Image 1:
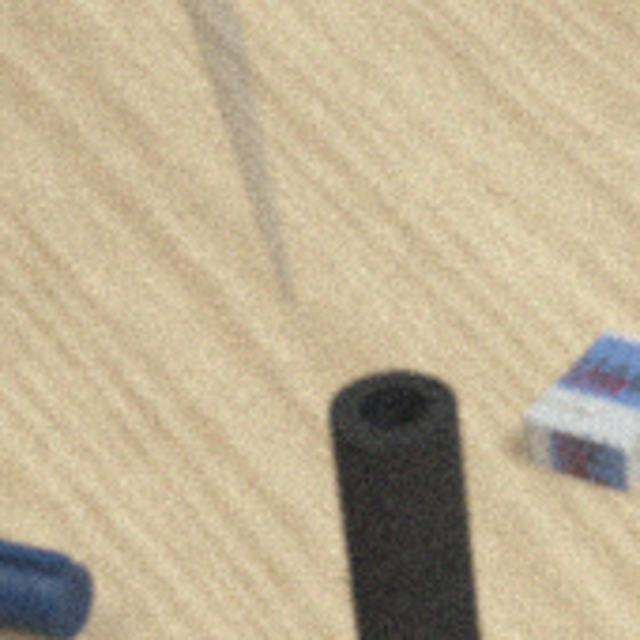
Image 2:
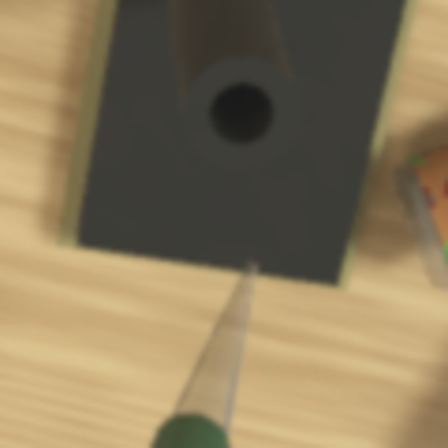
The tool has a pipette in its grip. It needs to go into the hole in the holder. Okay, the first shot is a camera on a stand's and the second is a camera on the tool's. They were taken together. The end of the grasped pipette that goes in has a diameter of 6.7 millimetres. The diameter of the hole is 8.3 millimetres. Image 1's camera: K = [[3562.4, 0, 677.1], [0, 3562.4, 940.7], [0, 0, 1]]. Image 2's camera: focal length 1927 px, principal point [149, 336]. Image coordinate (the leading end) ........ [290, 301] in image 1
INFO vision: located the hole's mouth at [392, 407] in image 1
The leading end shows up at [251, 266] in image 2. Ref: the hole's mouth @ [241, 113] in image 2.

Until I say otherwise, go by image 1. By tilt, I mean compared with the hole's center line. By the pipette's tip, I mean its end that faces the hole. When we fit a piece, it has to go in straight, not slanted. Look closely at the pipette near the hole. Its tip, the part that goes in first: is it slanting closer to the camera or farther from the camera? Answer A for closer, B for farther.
A
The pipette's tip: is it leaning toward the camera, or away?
toward
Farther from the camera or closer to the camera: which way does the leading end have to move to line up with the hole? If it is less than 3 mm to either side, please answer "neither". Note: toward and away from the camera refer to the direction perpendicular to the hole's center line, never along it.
farther
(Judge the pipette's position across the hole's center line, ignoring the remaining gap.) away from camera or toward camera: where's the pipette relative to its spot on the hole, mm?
toward camera, 7.5 mm
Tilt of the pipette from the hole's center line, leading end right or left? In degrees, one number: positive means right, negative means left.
6.9
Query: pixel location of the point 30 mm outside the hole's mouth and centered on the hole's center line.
[366, 177]
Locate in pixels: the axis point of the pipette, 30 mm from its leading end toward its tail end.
[220, 37]
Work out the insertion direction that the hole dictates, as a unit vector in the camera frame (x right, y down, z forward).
[0.04, 0.72, 0.69]
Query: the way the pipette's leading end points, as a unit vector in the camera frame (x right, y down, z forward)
[0.18, 0.80, 0.57]
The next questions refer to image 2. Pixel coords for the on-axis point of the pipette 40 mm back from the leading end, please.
[201, 419]
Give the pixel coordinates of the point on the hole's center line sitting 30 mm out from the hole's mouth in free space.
[260, 201]
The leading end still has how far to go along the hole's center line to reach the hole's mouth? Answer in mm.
20.5 mm
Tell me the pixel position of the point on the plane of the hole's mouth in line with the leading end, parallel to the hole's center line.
[240, 203]
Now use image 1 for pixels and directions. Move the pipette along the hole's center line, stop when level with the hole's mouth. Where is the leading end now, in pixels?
[311, 456]
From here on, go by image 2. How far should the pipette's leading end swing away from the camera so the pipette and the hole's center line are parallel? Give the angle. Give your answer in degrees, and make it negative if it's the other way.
-2.6
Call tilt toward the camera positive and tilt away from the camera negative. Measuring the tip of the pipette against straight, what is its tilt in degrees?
-2.6°
